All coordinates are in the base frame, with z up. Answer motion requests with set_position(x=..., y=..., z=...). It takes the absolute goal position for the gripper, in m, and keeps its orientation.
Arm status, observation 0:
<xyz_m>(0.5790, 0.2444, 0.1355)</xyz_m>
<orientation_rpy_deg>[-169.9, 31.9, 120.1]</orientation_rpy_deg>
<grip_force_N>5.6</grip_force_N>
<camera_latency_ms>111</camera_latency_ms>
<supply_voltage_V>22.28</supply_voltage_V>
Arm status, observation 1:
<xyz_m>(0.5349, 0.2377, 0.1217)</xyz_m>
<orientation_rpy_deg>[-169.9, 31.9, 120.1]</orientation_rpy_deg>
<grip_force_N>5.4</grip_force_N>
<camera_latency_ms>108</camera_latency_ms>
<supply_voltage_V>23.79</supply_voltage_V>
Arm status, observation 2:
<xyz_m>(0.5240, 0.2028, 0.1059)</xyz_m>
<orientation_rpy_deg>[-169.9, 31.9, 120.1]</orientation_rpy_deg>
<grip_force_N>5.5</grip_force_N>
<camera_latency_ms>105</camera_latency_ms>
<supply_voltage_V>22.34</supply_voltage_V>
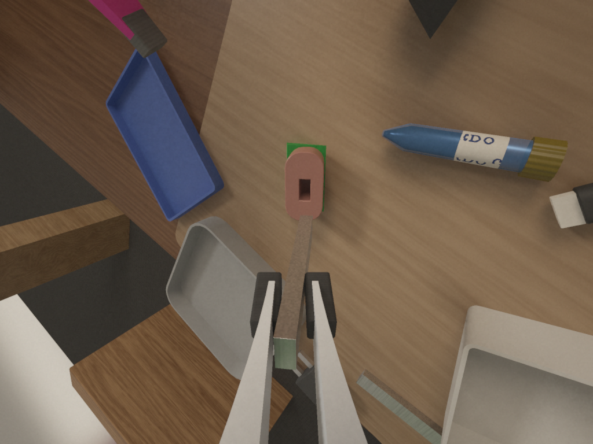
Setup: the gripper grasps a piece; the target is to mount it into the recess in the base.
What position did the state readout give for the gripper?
(0.5240, 0.2028, 0.1059)

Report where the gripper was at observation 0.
(0.5790, 0.2444, 0.1355)
